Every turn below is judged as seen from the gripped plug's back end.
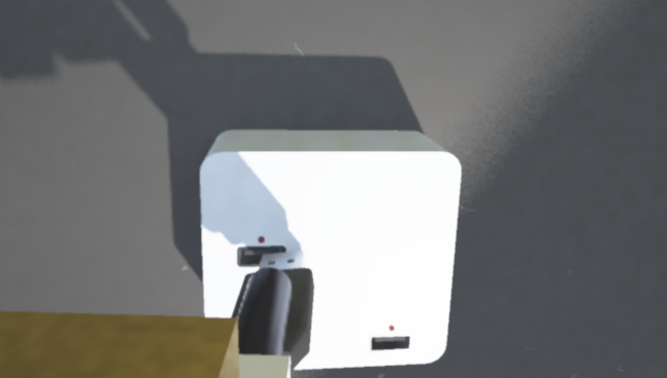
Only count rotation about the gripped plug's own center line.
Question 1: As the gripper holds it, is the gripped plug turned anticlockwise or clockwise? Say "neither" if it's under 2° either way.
anticlockwise
